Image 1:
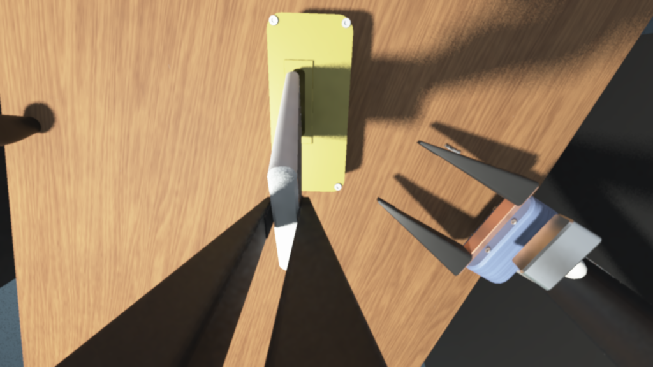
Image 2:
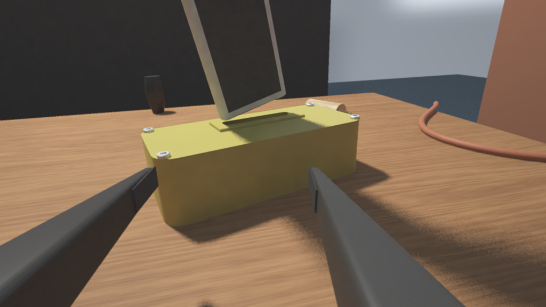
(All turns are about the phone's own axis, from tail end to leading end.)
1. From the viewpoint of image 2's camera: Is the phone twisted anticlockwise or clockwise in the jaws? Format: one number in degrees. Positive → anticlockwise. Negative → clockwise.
-1
